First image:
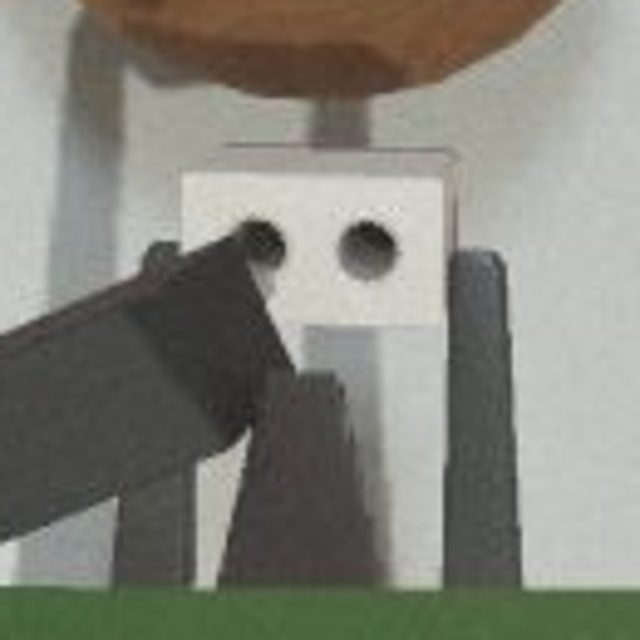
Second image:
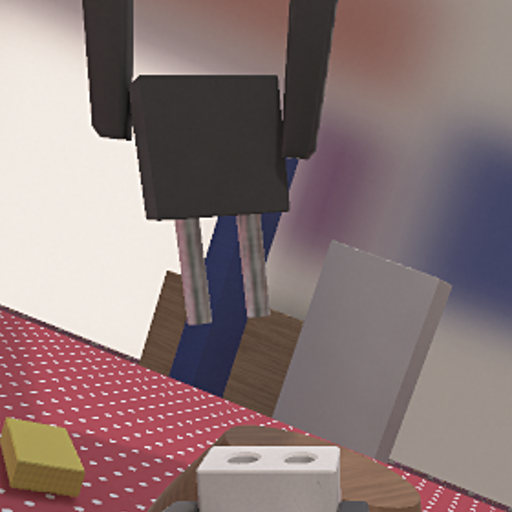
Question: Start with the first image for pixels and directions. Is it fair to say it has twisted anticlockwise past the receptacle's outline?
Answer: Yes

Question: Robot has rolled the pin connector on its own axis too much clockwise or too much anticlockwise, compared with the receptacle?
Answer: anticlockwise

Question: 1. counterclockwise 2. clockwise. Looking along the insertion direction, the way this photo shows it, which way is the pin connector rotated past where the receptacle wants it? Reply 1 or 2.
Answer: 1

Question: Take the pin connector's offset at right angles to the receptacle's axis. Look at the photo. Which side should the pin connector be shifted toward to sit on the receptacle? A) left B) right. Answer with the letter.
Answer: B

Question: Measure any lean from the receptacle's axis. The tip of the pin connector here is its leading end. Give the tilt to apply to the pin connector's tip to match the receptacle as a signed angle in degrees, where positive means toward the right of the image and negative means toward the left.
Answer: -3.5°

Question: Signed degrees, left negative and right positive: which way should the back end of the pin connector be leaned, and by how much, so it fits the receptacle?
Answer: +3.5°

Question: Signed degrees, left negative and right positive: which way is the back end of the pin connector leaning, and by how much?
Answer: -3.5°

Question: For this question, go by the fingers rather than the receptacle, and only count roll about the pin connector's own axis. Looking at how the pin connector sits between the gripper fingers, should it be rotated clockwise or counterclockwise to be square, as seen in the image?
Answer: Clockwise

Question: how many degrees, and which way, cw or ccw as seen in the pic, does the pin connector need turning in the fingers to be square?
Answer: 25.1° cw
